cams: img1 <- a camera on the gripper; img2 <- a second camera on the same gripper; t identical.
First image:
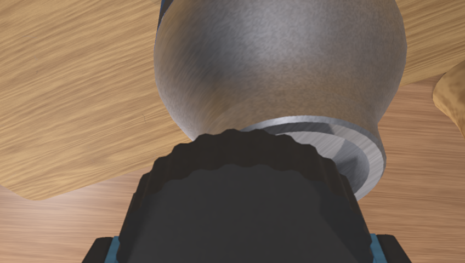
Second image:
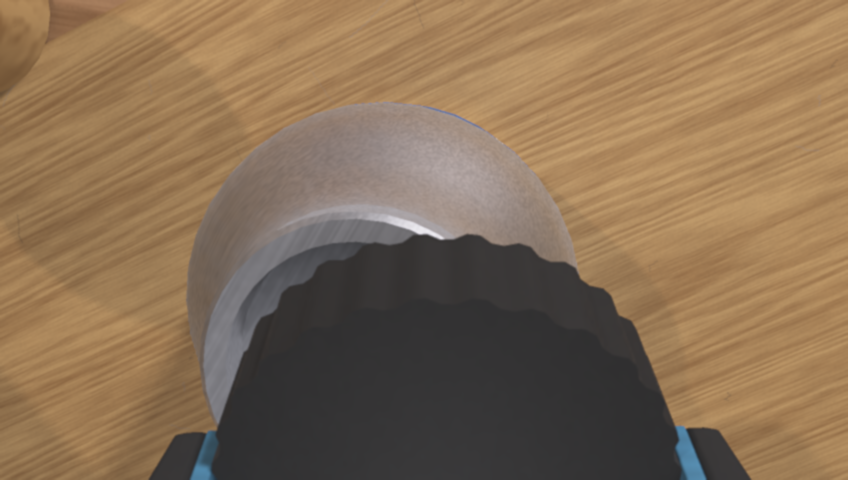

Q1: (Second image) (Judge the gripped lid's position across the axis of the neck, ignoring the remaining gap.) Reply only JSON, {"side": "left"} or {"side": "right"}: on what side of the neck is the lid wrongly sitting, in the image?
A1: {"side": "right"}

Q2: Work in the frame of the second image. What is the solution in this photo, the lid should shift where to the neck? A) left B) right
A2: A

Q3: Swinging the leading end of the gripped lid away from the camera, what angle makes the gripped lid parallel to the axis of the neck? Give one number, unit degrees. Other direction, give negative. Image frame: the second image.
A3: 20

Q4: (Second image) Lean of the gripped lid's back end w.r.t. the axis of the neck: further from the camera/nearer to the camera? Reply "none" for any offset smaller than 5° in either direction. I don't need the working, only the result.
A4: further

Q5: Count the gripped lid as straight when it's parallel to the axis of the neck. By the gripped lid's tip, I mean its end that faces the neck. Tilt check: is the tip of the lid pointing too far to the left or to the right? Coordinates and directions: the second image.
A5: left

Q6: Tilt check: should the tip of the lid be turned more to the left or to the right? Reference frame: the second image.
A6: right
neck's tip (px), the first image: (292, 179)
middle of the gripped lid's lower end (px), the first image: (243, 226)
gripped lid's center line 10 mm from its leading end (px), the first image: (243, 254)
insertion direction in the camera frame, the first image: [-0.02, -0.77, 0.64]
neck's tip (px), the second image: (355, 371)
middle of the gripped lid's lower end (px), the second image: (443, 411)
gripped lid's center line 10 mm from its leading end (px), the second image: (444, 464)
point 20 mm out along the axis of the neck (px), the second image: (336, 420)
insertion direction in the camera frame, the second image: [0.05, -0.17, 0.98]
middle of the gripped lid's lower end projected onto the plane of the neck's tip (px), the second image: (445, 376)
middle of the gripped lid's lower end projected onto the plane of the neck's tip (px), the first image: (241, 179)

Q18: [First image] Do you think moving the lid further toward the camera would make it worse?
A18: Yes

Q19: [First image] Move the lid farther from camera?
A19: Yes
